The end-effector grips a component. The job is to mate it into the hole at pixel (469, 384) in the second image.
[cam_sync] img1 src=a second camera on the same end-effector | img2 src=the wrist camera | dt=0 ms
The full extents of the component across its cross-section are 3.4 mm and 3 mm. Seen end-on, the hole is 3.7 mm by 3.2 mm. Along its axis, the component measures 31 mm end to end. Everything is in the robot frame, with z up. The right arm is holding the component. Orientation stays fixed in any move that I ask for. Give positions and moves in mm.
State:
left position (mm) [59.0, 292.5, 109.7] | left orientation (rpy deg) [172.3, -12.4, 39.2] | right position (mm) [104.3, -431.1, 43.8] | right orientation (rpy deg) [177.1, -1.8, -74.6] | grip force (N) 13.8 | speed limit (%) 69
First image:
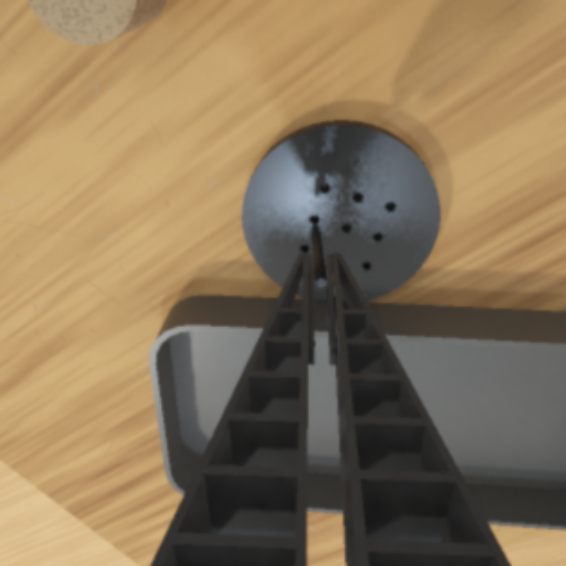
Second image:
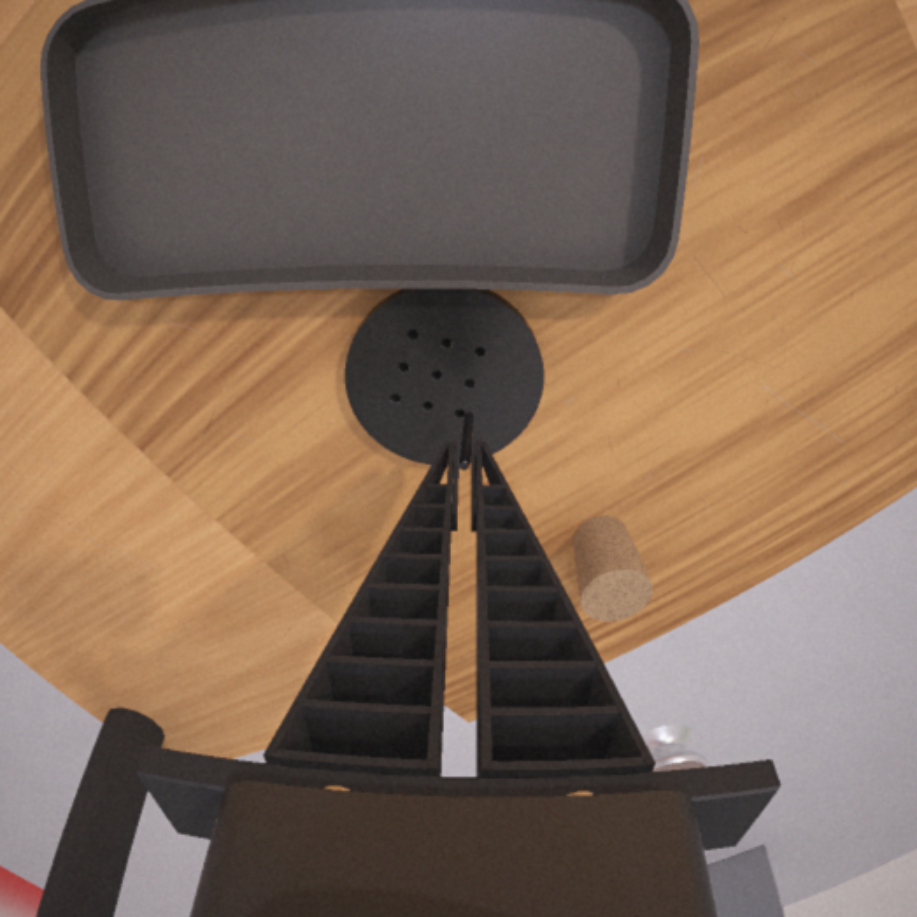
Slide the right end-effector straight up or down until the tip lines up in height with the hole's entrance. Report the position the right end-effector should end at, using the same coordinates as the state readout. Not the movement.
[104.3, -431.1, 28.6]

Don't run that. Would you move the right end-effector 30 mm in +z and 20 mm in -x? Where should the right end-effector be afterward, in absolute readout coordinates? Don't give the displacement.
[84.3, -431.1, 73.8]
